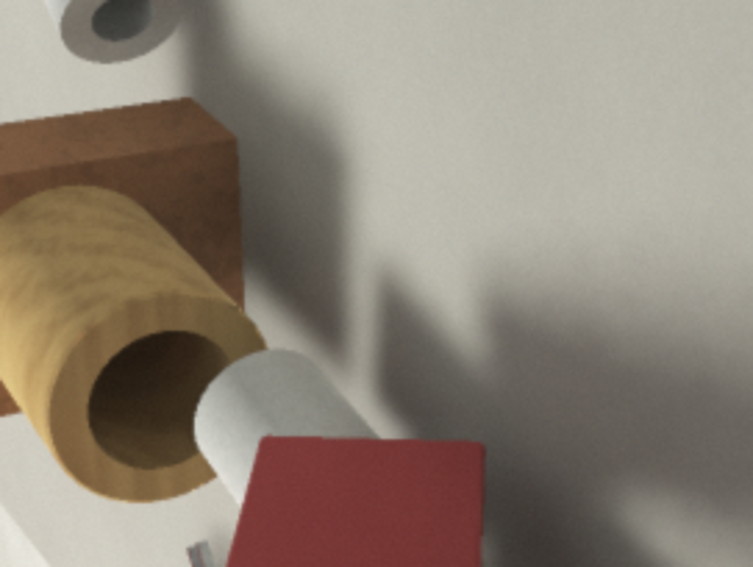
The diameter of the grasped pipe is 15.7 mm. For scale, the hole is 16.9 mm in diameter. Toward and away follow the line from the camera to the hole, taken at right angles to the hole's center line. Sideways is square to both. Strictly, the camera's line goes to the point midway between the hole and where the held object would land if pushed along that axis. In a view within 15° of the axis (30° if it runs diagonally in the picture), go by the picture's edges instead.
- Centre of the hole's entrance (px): (163, 401)
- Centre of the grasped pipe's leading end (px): (262, 412)
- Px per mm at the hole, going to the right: 9.3
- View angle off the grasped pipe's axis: 41°
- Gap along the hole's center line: 6.2 mm
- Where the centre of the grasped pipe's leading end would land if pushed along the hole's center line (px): (239, 386)
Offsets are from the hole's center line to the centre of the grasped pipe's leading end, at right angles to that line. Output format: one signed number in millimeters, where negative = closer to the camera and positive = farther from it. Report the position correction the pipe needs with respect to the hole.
-4.9
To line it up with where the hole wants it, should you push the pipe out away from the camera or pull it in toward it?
Pull in
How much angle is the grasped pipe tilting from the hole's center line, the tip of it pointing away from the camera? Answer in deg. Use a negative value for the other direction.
-4
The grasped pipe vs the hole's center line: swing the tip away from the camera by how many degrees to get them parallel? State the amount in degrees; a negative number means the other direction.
4
